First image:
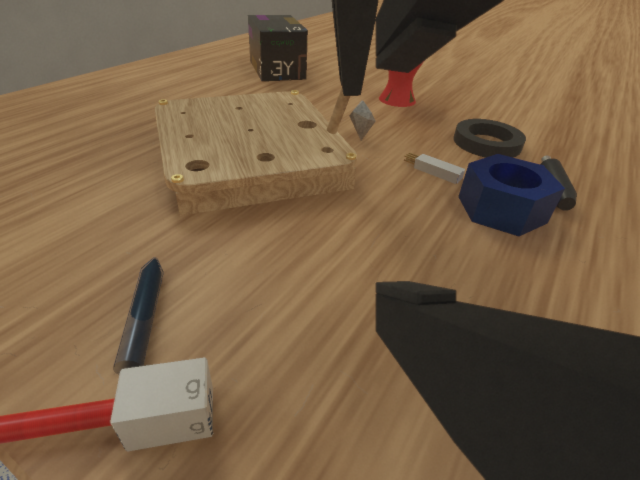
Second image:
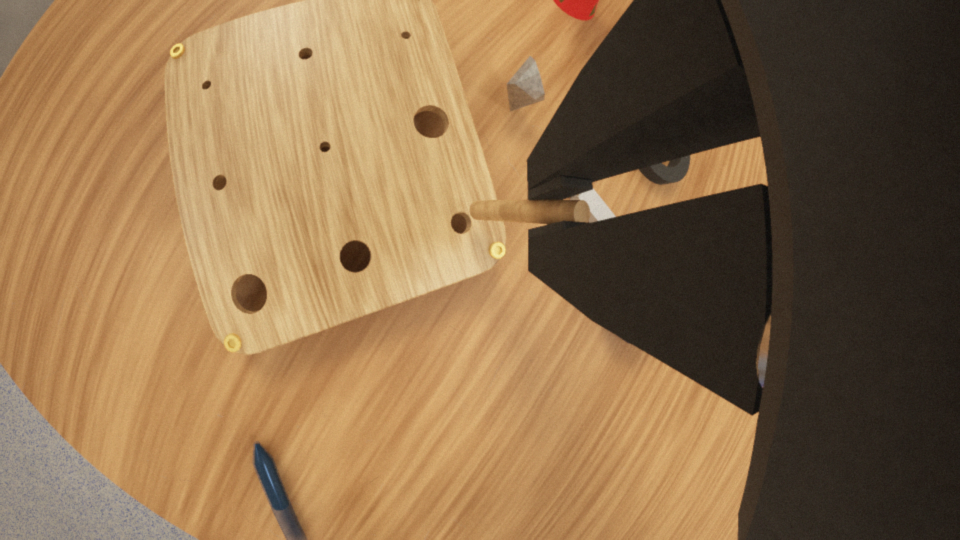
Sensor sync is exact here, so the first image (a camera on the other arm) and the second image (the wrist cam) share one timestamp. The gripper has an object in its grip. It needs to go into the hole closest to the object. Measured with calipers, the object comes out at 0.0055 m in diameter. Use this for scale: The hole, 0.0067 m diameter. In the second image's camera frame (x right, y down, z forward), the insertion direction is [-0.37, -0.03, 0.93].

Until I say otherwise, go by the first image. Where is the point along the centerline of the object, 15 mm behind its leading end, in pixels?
[341, 105]
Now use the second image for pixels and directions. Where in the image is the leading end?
[477, 210]
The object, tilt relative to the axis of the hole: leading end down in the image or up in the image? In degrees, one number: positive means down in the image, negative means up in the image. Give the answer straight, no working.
-11.1
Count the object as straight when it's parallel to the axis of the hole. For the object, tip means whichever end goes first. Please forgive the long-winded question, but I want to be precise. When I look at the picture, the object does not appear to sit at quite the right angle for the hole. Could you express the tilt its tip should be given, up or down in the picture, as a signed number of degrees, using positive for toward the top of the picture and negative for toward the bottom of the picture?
-11.1°
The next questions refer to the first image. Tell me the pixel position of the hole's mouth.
[327, 149]
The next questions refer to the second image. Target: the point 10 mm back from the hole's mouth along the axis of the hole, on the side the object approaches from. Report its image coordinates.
[472, 219]
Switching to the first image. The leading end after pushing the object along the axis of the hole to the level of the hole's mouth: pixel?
[330, 147]
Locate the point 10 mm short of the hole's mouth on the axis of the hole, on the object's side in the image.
[328, 131]
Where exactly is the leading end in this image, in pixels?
[331, 130]
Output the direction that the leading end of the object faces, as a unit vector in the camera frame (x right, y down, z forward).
[-0.30, 0.67, 0.68]
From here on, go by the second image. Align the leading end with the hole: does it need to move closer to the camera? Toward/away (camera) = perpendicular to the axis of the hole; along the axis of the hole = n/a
Yes
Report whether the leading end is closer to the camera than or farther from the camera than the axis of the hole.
Farther
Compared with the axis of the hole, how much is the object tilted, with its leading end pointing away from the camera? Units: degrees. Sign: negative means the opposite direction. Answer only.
-11.3
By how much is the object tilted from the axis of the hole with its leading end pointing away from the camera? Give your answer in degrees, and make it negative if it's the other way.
-11.3
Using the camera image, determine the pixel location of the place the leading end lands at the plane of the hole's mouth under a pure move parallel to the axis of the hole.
[466, 213]
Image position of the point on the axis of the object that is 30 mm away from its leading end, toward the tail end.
[556, 212]
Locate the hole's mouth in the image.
[461, 222]
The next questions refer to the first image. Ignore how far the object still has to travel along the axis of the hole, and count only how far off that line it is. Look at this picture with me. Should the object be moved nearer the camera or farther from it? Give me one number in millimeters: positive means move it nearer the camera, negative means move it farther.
+3 mm
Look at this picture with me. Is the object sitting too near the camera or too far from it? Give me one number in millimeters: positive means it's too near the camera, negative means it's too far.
-3 mm
